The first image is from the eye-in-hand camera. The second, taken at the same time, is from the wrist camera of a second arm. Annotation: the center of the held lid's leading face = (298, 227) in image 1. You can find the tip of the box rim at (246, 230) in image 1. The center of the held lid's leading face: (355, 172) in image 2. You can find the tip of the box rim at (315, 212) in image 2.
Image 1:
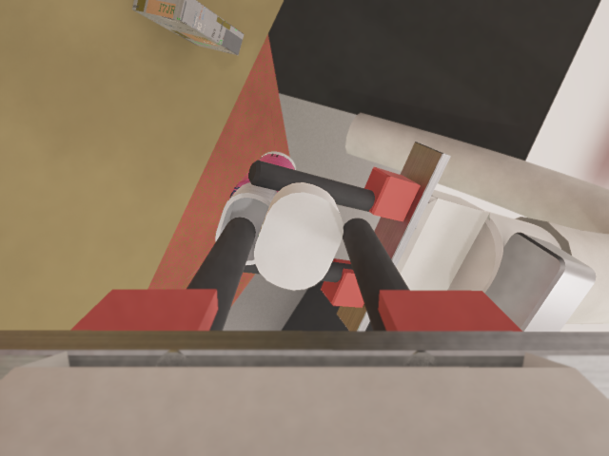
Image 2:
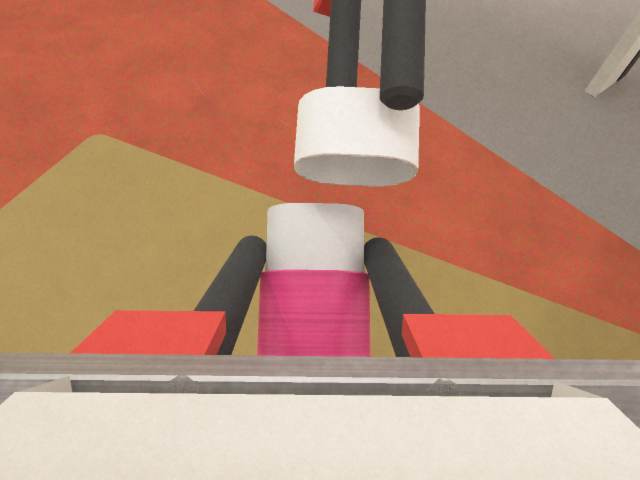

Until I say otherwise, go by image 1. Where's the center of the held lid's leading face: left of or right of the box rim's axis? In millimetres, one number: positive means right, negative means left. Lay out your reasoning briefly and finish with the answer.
Leading end at (298, 227), box rim at (246, 230)
Gap along the axis ≈ 7.6 mm
Pushed straight on, it lands at (299, 221)
Its miss has a component of 47.1 px right
Scale that way ≈ 2.36 px/mm
Offset = 47.1 / 2.36 = 20.0 mm
Final answer: 20.0

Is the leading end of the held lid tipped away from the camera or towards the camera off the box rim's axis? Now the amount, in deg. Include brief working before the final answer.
Leading end at (298, 227)
10 mm back along its center line: (298, 234)
If it were straight, that would be at (297, 235)
The difference has a component of 1.2 px towards the camera
At about 2.47 px/mm, that's 1.2 / 2.47 = 0.5 mm
Its rear end leans asin(0.5 / 10) = 3° that way, so its leading end points away from the camera
Final answer: 3° away

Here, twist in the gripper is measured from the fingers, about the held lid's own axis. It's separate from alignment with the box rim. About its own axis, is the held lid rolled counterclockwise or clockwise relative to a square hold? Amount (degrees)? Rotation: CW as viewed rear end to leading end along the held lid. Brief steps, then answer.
Across its leading end, its midline runs from (265, 214) to (330, 239)
Square in the fingers, that would run from (263, 227) to (333, 227)
So it's rolled about 22° clockwise
Final answer: 22° clockwise

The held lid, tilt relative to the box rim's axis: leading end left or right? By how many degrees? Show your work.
Leading end at (298, 227)
10 mm back along its center line: (298, 234)
If it were straight, that would be at (297, 235)
The difference has a component of 0.7 px right
At about 2.62 px/mm, that's 0.7 / 2.62 = 0.3 mm
Its rear end leans asin(0.3 / 10) = 2° that way, so its leading end points left
Final answer: 2° left

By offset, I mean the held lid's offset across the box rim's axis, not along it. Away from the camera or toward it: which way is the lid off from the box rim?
toward

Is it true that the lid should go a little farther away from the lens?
Yes

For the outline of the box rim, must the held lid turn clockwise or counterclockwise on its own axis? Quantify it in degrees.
2° counterclockwise

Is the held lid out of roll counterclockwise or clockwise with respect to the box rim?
clockwise
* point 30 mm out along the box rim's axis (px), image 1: (232, 257)
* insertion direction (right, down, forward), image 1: [0.03, -0.32, 0.95]
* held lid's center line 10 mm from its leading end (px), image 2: (356, 140)
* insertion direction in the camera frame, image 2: [-0.01, 0.98, -0.19]
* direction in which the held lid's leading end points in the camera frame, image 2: [-0.06, 0.98, -0.16]
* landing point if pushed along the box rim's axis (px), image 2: (355, 196)

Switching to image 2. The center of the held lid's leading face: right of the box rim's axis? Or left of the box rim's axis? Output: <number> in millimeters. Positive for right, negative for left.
12.5

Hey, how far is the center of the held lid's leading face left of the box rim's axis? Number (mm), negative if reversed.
-12.5
